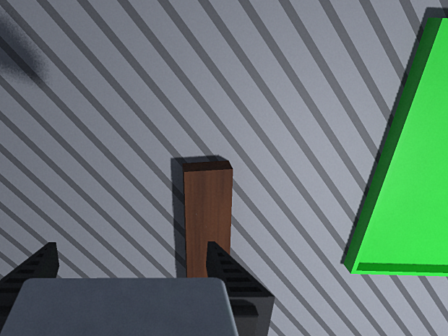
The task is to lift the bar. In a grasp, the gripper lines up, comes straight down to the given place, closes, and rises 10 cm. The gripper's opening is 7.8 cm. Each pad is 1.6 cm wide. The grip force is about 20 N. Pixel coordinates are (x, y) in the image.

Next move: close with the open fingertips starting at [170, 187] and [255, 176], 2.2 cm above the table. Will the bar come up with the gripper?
No.
